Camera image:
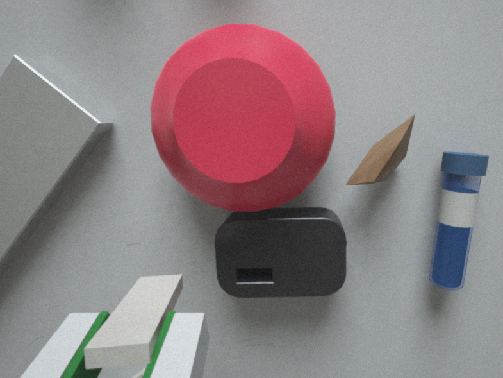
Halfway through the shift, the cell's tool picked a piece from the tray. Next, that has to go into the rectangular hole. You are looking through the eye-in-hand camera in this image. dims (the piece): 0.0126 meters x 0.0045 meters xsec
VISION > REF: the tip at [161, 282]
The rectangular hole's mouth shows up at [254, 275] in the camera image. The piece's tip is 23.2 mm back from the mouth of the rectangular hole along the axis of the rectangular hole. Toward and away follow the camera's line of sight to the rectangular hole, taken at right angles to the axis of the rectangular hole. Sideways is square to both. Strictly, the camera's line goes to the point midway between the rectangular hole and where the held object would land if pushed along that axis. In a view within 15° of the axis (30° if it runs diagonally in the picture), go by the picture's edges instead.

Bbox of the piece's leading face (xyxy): [140, 274, 182, 290]

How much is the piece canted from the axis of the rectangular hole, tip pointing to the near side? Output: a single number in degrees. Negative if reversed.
-7

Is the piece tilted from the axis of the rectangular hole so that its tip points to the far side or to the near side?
Far side
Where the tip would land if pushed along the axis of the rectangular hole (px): [185, 255]
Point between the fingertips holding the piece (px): [143, 322]

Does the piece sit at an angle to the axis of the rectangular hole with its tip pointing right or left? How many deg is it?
Left, 6°

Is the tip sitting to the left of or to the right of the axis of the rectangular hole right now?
Left

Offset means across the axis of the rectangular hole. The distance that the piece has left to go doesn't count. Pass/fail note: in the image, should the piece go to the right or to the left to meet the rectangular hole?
To the right
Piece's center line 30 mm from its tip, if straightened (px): [111, 339]
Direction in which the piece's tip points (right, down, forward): [-0.16, -0.13, 0.98]

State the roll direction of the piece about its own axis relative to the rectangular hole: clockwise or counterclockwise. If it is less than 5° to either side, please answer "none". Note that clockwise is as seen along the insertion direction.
none
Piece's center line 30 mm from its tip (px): [131, 332]
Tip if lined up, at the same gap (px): [245, 306]
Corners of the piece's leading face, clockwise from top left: [140, 276], [182, 274], [182, 287], [141, 290]
